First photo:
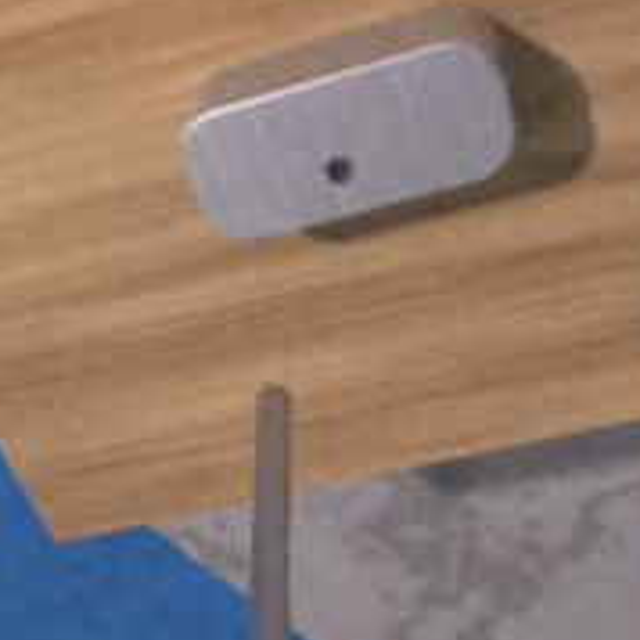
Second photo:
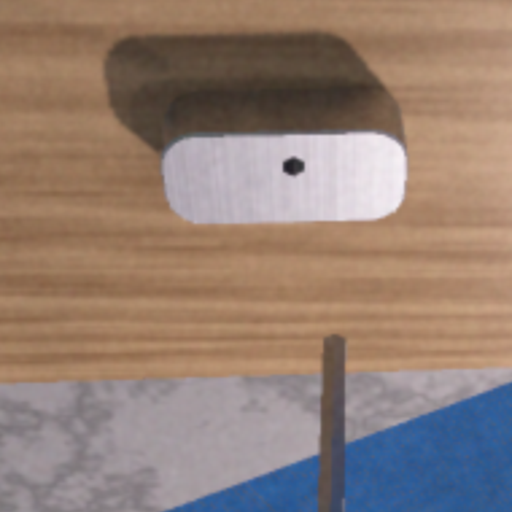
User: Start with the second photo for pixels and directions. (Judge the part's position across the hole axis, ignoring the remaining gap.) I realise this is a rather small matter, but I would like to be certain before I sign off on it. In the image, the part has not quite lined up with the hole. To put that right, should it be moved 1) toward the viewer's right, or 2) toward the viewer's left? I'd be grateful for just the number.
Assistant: 2
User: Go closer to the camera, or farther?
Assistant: Farther.
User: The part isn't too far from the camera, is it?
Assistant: No, it isn't.
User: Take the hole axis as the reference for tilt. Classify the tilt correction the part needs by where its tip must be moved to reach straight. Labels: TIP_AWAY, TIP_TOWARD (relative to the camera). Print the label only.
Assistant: TIP_TOWARD
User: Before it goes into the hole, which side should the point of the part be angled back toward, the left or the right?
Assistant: It should be angled back toward the left.
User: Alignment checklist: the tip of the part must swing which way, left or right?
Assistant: left
